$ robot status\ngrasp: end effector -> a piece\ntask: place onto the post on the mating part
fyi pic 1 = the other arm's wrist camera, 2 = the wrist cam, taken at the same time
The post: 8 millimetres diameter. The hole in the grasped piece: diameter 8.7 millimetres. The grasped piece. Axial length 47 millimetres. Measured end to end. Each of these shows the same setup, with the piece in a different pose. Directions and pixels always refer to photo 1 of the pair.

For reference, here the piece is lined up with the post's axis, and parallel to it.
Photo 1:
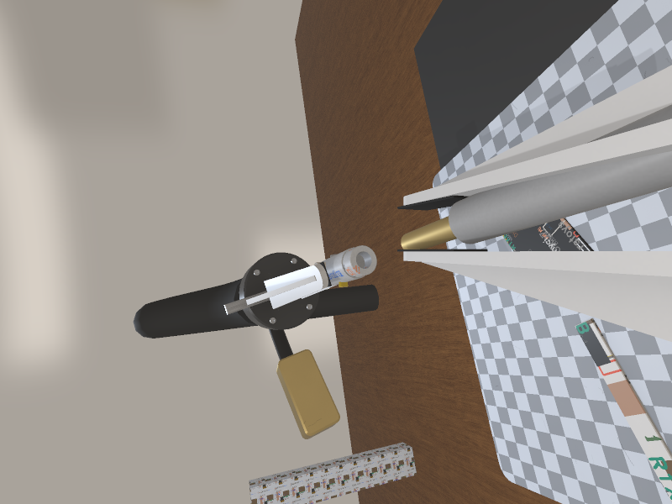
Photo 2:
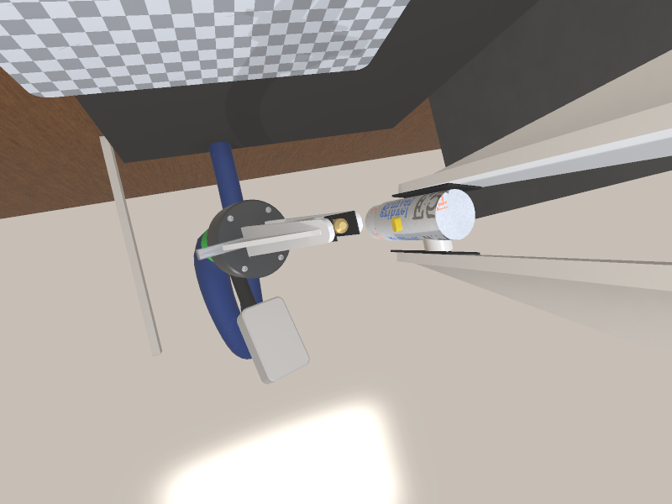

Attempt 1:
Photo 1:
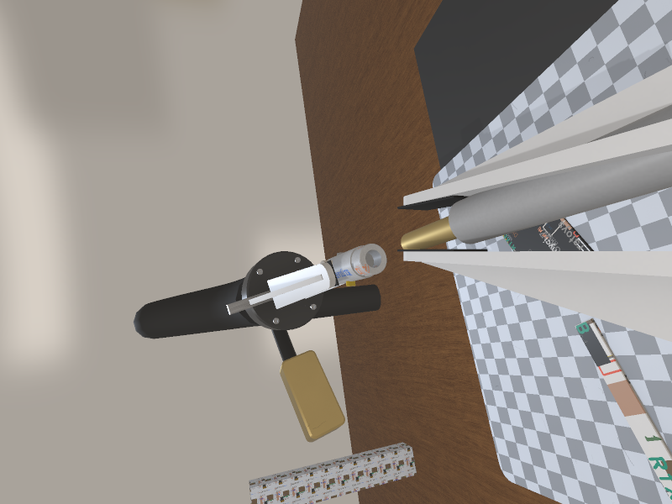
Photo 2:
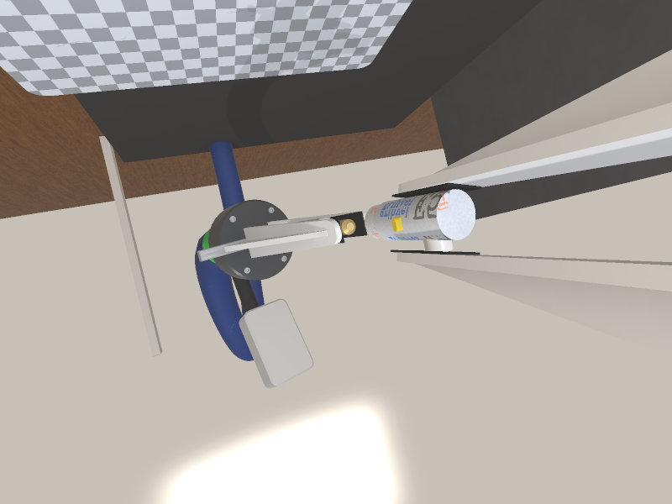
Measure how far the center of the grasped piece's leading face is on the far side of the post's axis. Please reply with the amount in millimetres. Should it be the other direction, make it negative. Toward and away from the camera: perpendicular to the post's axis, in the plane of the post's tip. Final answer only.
+1.0

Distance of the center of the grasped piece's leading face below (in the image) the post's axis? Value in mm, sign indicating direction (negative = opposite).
+1.0

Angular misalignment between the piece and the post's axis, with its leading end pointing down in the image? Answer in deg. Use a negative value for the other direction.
+1

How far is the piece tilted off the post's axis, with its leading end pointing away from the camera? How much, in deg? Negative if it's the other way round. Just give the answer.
0
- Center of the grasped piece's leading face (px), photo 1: (373, 258)
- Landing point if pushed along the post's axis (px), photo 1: (409, 245)

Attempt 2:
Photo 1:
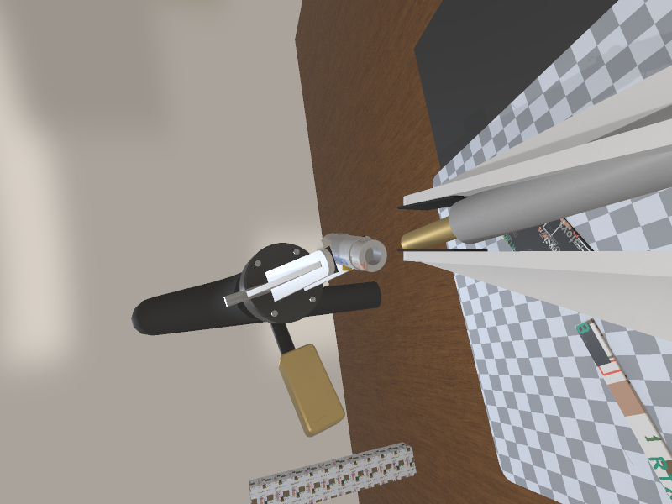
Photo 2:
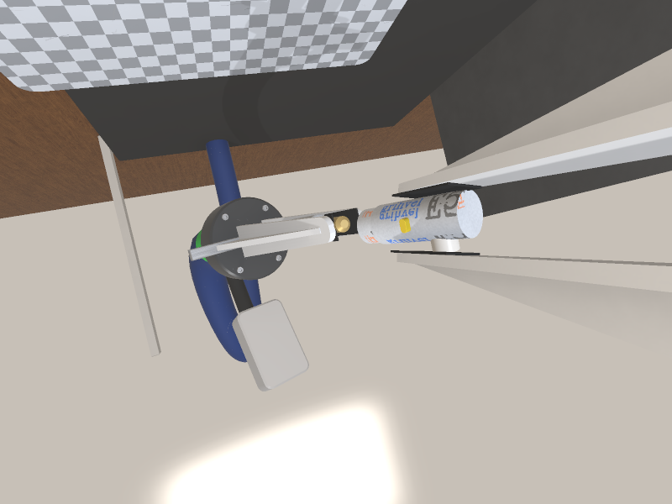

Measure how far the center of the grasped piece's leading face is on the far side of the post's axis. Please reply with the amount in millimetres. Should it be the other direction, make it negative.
-2.1

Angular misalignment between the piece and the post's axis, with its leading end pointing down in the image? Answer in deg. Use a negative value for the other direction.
+16
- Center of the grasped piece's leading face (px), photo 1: (373, 256)
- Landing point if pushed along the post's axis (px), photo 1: (402, 245)
